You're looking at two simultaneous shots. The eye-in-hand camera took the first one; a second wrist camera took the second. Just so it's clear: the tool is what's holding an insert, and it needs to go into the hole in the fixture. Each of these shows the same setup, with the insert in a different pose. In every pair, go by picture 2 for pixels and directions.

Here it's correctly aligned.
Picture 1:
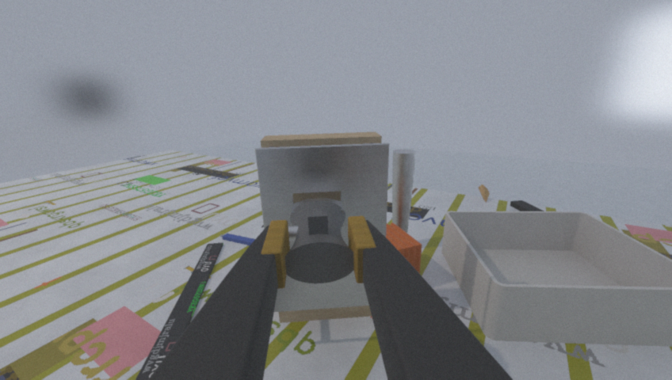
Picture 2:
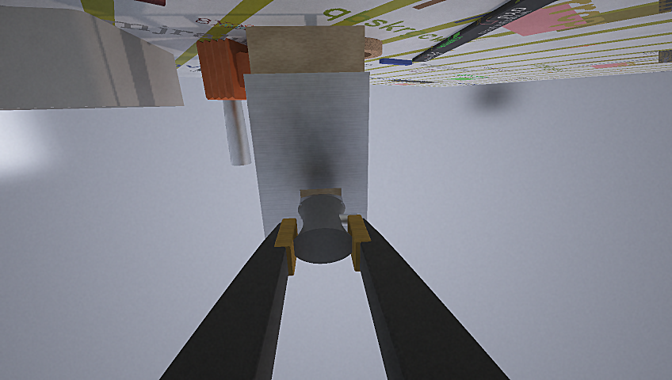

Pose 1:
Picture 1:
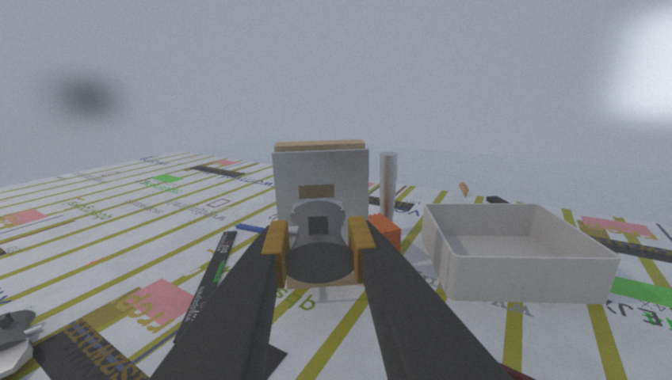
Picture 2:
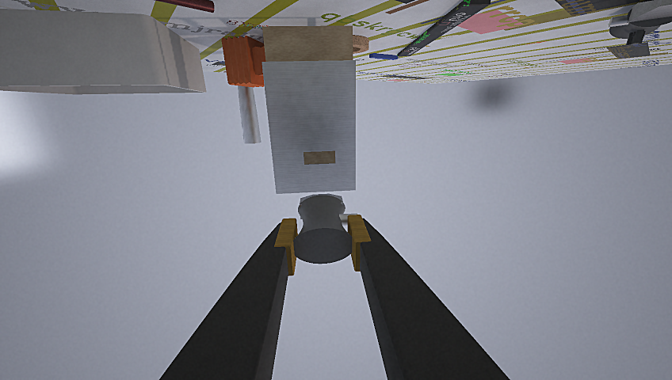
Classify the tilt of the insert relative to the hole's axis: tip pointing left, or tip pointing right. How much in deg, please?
0.0°
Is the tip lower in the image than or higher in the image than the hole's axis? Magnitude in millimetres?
lower, 14.5 mm
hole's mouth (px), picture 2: x=319, y=157
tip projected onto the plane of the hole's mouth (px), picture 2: x=320, y=174

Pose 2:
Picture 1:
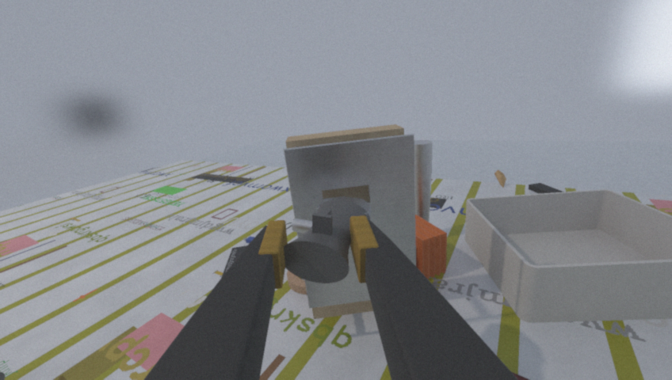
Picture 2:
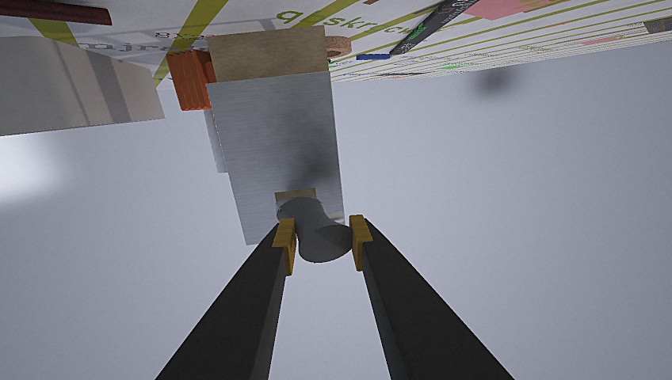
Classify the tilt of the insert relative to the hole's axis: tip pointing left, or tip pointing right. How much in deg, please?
left, 19.9°
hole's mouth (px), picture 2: x=296, y=197
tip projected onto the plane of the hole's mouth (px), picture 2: x=291, y=197

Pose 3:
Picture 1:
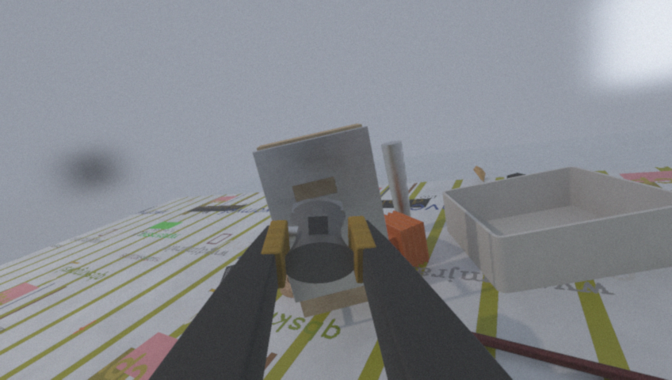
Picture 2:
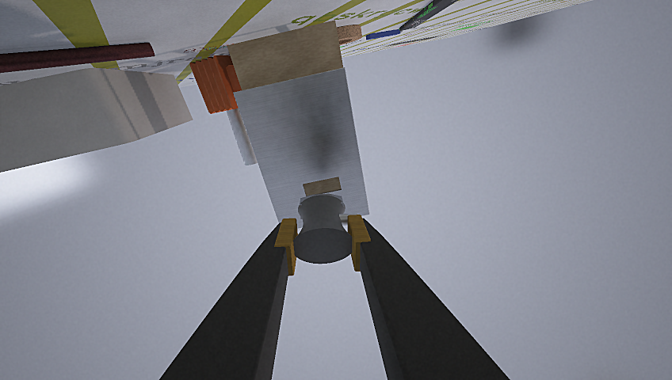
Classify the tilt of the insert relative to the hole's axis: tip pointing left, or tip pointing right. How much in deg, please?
left, 1.6°
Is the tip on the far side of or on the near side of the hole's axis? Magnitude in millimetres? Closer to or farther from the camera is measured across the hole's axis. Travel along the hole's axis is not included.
near side, 1.9 mm
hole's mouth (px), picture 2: x=322, y=187
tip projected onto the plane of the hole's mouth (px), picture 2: x=321, y=184

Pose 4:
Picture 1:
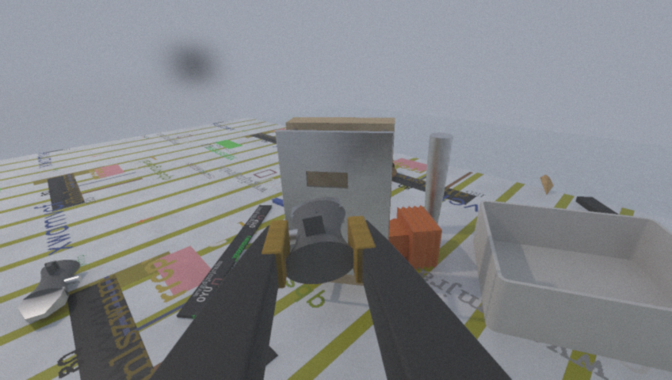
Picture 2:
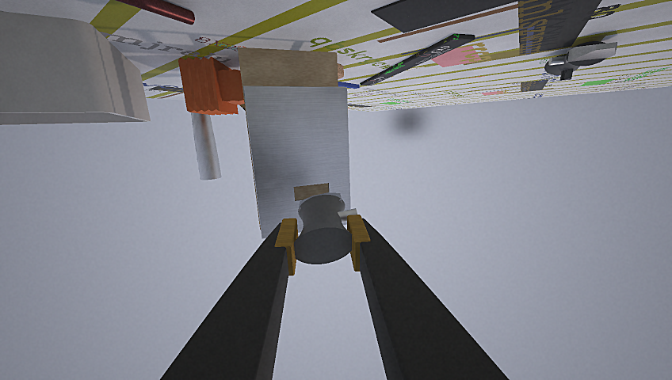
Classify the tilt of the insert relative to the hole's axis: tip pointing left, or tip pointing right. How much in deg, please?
right, 14.6°
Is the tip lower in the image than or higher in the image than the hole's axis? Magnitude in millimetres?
higher, 2.5 mm
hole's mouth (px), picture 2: x=312, y=191
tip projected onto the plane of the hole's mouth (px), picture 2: x=312, y=188
